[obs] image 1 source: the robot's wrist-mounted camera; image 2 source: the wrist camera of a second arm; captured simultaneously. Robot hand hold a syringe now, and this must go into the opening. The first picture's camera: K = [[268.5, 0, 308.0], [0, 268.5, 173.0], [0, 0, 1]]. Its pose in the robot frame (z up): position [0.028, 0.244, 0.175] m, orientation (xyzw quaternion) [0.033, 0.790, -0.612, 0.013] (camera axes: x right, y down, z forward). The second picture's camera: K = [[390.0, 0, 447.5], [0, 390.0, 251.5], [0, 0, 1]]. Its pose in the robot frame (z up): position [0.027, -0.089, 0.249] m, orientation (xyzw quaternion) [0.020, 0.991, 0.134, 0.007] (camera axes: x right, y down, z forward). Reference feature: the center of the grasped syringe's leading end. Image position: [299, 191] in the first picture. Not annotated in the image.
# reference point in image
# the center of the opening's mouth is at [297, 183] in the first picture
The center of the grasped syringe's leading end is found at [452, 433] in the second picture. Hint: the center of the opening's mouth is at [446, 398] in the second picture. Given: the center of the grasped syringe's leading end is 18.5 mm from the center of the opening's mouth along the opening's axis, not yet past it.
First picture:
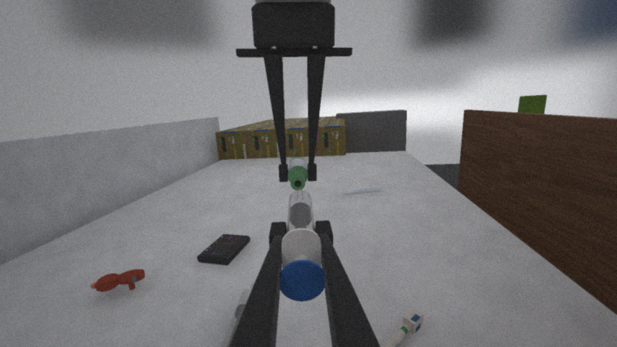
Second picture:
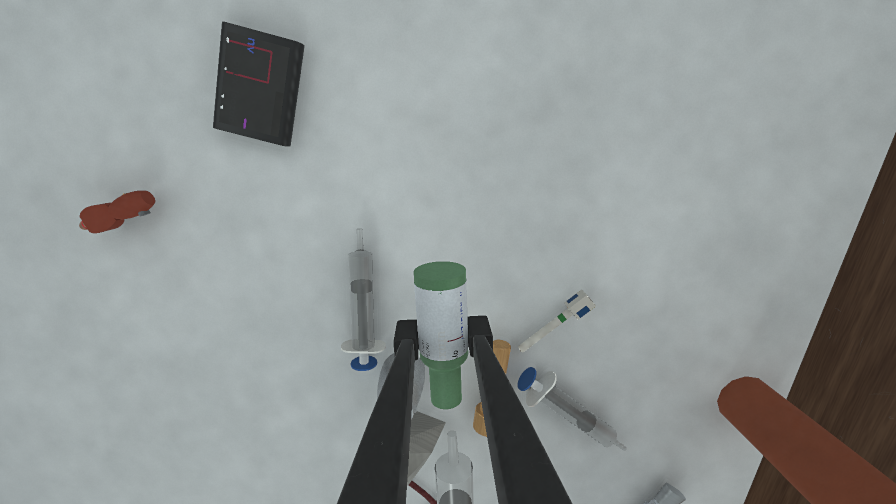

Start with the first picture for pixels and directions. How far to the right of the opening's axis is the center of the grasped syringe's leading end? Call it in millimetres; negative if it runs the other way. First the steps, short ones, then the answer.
Tip at [299, 191], opening at [297, 183]
Gap along the axis ≈ 18.5 mm
Pushed straight in, it lands at [299, 183]
Its miss has a component of 1.9 px right
Scale that way ≈ 1.12 px/mm
Offset = 1.9 / 1.12 = 1.7 mm
Answer: 1.7
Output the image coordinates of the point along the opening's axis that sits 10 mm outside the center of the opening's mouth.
[297, 187]
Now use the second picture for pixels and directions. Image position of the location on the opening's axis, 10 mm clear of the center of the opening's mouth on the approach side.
[447, 417]
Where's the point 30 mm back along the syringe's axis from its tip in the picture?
[454, 485]
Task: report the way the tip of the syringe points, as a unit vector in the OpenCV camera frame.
[-0.04, -0.95, -0.32]
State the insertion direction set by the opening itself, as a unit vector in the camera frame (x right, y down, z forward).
[-0.04, -0.95, -0.32]
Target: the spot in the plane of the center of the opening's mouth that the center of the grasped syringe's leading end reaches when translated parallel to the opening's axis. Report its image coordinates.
[450, 398]
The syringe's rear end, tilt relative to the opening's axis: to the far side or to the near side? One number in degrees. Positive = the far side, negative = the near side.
0
